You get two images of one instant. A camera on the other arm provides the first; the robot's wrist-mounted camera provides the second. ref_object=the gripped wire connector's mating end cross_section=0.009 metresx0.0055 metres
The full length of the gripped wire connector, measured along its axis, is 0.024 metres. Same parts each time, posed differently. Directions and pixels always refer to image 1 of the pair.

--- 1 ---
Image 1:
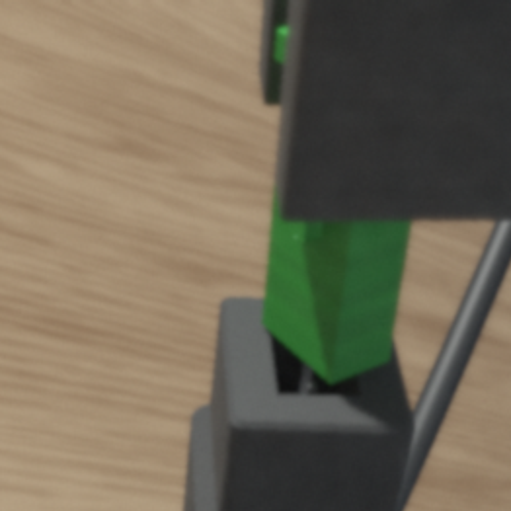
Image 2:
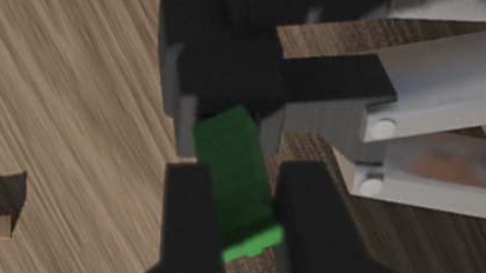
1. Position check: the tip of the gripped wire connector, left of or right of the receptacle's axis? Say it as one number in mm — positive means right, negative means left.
1
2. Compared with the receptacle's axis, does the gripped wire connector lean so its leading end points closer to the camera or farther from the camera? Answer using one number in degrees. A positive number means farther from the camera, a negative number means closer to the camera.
1
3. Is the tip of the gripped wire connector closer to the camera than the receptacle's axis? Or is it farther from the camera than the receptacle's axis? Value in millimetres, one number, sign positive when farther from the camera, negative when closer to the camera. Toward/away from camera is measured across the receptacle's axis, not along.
1

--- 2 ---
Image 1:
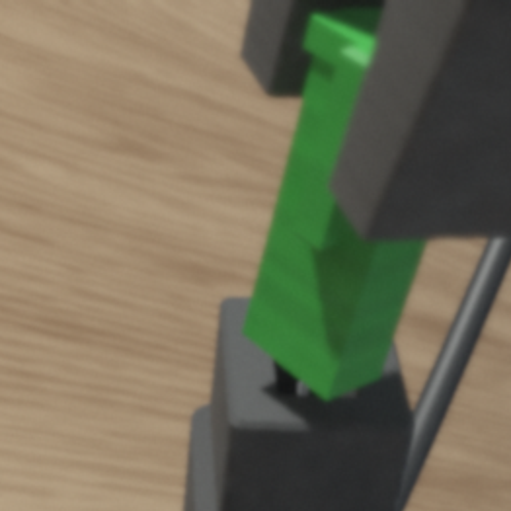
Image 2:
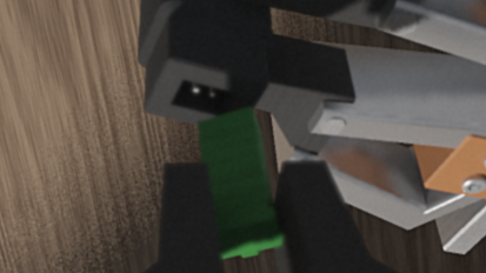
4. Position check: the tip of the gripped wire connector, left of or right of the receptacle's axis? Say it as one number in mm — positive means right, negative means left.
0
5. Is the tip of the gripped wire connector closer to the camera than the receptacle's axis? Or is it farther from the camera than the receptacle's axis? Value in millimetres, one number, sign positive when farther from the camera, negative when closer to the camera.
-5
